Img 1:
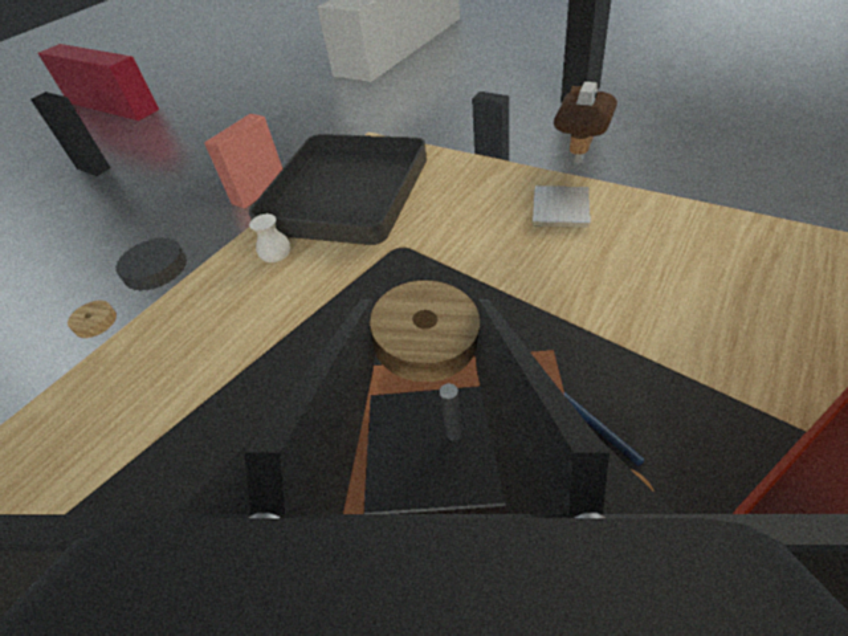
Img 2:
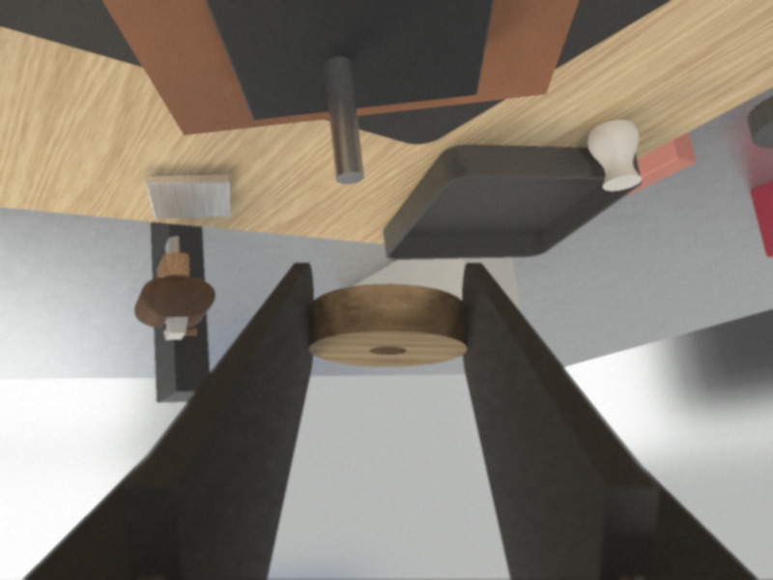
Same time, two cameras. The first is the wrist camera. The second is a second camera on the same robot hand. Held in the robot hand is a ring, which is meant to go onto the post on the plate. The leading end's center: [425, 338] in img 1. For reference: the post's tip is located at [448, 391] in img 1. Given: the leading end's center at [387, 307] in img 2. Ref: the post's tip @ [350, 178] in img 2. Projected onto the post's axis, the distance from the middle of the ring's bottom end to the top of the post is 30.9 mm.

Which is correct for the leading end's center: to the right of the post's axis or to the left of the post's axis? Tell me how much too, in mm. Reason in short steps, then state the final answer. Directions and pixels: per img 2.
Leading end at [387, 307], post at [350, 178]
Gap along the axis ≈ 30.9 mm
Pushed straight on, it lands at [372, 173]
Its miss has a component of 22.6 px to the right
Scale that way ≈ 4.49 px/mm
Offset = 22.6 / 4.49 = 5.0 mm
So: 5.0 mm right

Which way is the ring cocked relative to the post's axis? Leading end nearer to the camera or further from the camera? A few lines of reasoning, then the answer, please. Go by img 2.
Leading end at [387, 307]
10 mm back along its center line: [387, 353]
If it were straight, that would be at [393, 353]
The difference has a component of 0.4 px nearer to the camera
At about 0.89 px/mm, that's 0.4 / 0.89 = 0.4 mm
Its back end leans asin(0.4 / 10) = 2° that way, so its leading end points further from the camera
So: Further

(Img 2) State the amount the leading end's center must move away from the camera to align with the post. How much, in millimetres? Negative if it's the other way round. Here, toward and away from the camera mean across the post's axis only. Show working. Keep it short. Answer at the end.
Img 2: leading end at [387, 307], post at [350, 178]
Img 1: leading end at [425, 338], post at [448, 391]
Let g be the gap along the axis, d the offset away from img 2's camera, and s the offset to the right in img 2
s ≈ 5.0 mm
In img 2 it looks 27.6 mm out along the axis: 0.91 g + 0.4 d - 0.01 s = 27.6
In img 1 it looks 16.9 mm out along the axis: 0.58 g + 0.81 d + 0.05 s = 16.9
Solving: g = 31.2 mm, d = -1.8 mm
So: 1.8
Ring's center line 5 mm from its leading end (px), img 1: [425, 328]
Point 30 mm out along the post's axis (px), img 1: [441, 335]
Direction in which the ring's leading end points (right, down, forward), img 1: [0.00, 0.66, 0.75]
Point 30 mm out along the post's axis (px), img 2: [364, 307]
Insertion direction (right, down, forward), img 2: [-0.11, -0.96, 0.26]
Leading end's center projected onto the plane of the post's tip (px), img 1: [434, 395]
